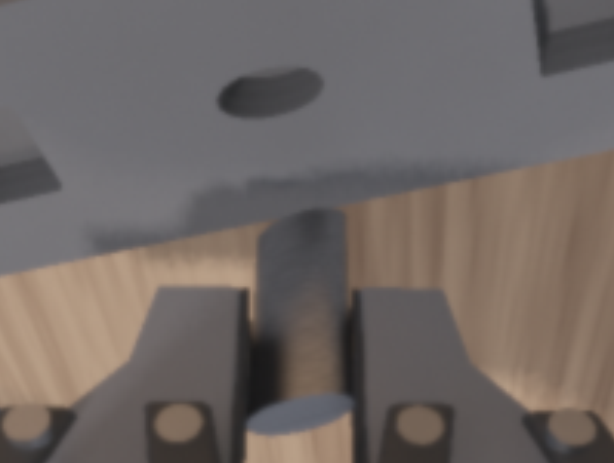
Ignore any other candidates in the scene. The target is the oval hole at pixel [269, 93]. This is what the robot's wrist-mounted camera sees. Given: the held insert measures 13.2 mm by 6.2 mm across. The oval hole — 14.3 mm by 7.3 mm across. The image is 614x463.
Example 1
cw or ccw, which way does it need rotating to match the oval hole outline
cw

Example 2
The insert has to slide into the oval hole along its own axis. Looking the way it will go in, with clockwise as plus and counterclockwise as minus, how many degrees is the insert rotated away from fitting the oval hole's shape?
-10.4°

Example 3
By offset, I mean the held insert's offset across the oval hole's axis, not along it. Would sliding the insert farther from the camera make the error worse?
Yes

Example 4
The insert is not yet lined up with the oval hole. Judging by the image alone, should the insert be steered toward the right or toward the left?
Toward the left

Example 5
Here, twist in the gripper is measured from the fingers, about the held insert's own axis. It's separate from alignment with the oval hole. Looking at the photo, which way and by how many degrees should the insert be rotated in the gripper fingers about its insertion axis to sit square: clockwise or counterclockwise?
clockwise, 27.3°

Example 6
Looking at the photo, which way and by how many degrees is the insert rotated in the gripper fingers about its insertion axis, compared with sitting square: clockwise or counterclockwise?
counterclockwise, 27.3°
